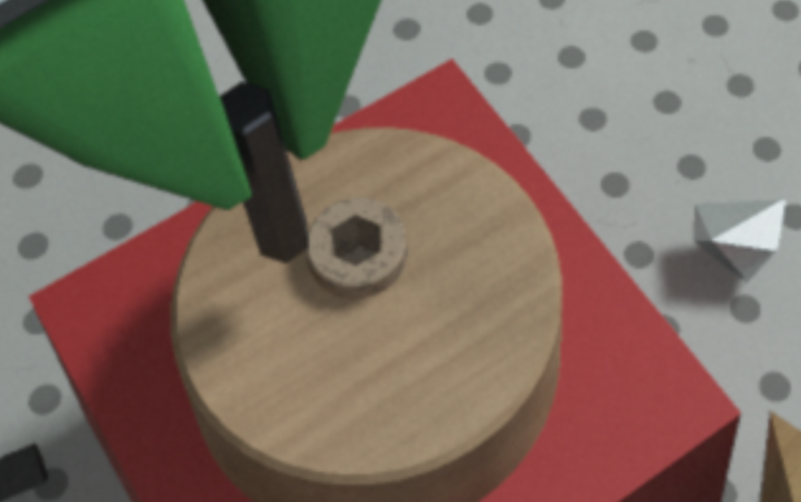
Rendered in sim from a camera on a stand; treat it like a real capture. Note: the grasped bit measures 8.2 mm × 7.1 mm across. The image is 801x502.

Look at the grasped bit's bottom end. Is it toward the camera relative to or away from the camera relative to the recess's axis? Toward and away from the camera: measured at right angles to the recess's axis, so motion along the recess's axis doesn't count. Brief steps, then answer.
Leading end at (284, 240), recess at (355, 240)
Gap along the axis ≈ 8.7 mm
Pushed straight in, it lands at (291, 269)
Its miss has a component of 14.7 px toward the camera
Scale that way ≈ 5.92 px/mm
Offset = 14.7 / 5.92 = 2.5 mm
Answer: toward
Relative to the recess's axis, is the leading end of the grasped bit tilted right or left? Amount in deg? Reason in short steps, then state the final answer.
Leading end at (284, 240)
30 mm back along its center line: (250, 130)
If it were straight, that would be at (259, 125)
The difference has a component of 9.7 px left
At about 7.79 px/mm, that's 9.7 / 7.79 = 1.2 mm
Its rear end leans asin(1.2 / 30) = 2° that way, so its leading end points right
Answer: right, 2°
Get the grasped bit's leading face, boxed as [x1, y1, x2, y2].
[262, 219, 306, 261]
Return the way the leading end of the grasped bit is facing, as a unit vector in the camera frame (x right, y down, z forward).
[0.02, 0.64, 0.76]
